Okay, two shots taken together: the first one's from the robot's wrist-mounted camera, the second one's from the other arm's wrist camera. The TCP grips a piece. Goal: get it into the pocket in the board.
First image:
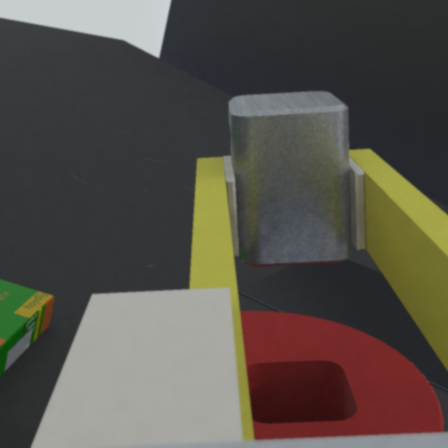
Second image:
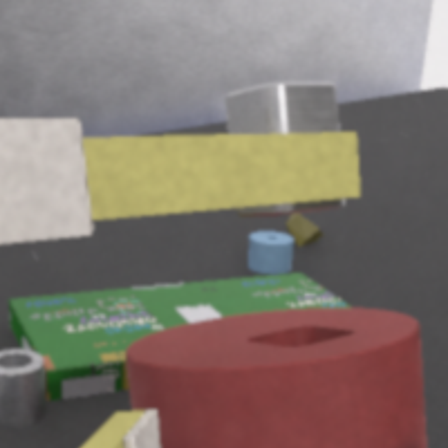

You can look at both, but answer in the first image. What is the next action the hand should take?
It's lined up and straight, so slide it straight in.

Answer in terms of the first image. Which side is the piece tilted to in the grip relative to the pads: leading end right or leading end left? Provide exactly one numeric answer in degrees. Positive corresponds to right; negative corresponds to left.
0
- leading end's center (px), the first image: [290, 245]
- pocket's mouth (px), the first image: [296, 389]
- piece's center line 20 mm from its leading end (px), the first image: [287, 159]
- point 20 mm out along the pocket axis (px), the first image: [293, 309]
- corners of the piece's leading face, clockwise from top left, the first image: [238, 231], [331, 227], [350, 262], [243, 267]
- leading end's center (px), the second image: [290, 212]
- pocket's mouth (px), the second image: [300, 336]
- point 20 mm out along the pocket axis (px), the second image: [294, 266]
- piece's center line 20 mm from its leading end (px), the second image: [284, 139]
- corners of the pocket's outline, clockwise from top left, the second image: [239, 340], [305, 324], [362, 331], [294, 349]
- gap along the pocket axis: 35.1 mm
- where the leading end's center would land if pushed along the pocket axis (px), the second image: [301, 335]
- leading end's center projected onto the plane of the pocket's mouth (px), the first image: [296, 388]
